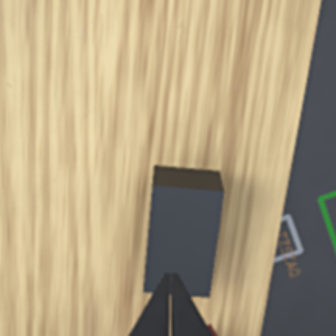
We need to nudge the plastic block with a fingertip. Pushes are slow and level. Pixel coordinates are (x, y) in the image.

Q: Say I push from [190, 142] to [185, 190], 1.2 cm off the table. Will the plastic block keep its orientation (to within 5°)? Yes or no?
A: Yes
